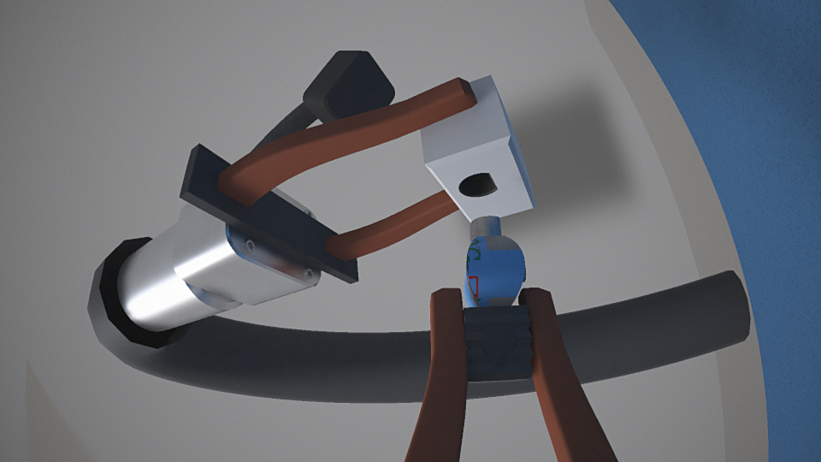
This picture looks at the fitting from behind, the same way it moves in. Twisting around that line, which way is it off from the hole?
Clockwise.

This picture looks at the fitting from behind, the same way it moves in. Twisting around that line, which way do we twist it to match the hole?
Counterclockwise.

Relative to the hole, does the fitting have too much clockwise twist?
Yes.

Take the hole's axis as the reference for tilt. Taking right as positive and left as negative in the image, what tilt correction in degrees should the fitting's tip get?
-5°

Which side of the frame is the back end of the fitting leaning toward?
Left

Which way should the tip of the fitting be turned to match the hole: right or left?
Left
